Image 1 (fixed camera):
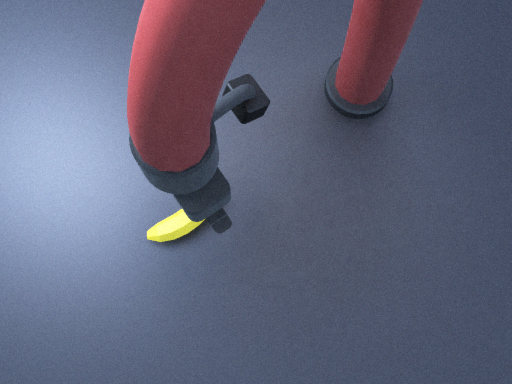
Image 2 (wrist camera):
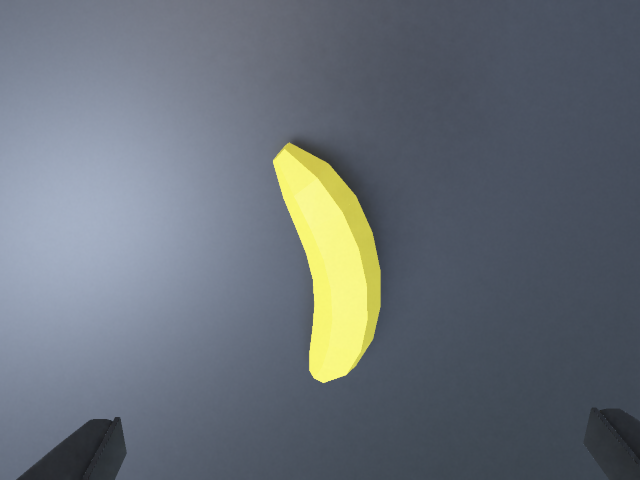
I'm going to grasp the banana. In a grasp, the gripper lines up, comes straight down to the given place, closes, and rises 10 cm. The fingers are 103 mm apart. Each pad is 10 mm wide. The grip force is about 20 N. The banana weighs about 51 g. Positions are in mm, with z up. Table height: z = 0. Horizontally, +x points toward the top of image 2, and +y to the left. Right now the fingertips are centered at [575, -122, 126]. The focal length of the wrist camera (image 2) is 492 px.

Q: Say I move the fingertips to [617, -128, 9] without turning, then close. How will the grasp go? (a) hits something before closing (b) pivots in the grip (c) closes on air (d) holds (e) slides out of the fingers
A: e
